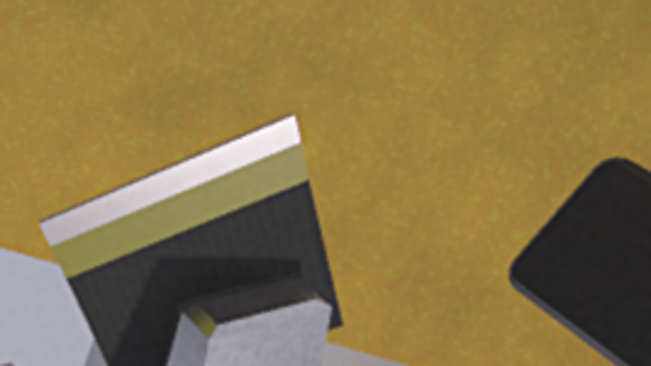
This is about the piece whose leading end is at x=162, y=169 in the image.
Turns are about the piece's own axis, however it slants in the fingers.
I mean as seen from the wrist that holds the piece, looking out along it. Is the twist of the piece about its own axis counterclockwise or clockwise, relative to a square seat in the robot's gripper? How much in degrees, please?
Counterclockwise, 15°
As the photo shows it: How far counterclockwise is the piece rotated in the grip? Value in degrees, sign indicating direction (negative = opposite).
-15
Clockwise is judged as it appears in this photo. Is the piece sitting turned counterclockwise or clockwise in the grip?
Clockwise
